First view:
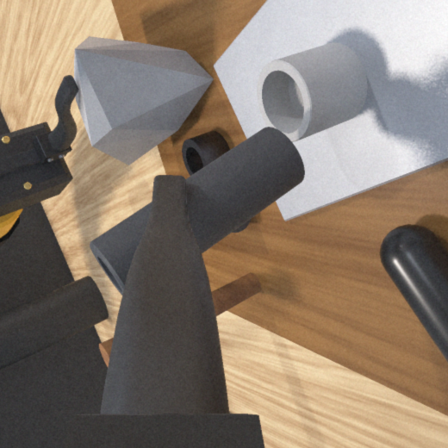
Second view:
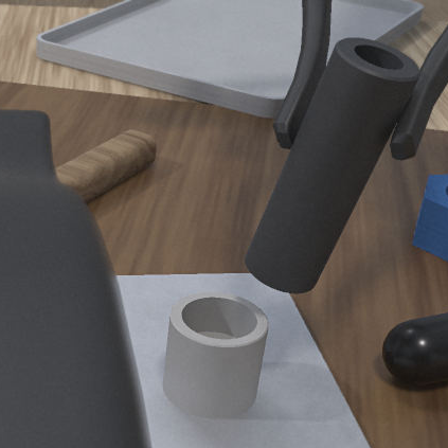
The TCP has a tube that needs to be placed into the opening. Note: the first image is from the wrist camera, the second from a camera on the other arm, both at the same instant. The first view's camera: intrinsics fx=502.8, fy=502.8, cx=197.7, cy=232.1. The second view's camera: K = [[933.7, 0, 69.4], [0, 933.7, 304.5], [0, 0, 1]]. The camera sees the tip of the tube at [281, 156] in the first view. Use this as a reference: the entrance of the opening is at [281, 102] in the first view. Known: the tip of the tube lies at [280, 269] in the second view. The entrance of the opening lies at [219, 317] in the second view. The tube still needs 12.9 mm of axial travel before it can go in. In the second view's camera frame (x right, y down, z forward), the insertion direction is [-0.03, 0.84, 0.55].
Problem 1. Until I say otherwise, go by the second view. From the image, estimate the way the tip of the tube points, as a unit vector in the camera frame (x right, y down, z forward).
[-0.21, 0.75, 0.63]

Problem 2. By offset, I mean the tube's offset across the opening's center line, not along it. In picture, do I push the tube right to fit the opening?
No

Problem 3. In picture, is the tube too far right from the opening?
Yes

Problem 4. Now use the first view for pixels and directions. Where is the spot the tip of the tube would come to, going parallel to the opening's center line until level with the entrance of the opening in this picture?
[311, 144]

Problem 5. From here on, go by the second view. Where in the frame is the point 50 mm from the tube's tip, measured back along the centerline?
[352, 113]

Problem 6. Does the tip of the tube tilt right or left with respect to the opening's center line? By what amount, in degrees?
left, 12°

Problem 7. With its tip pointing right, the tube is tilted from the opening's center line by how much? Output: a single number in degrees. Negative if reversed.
-12

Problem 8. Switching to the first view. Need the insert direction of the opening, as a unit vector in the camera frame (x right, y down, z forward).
[0.83, -0.38, 0.41]

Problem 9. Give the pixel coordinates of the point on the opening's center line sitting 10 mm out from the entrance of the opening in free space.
[258, 110]

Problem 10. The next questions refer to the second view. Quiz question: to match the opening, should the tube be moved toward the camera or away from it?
Toward it

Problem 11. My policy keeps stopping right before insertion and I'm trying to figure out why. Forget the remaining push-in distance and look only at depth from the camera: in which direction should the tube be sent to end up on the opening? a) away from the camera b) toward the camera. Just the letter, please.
b

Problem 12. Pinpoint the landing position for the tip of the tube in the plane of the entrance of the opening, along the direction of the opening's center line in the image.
[273, 307]

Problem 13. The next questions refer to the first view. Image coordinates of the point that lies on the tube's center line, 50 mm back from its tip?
[153, 243]

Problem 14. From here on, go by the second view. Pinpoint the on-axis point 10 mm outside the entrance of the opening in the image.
[223, 287]

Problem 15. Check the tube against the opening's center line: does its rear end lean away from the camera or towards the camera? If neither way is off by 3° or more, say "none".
towards
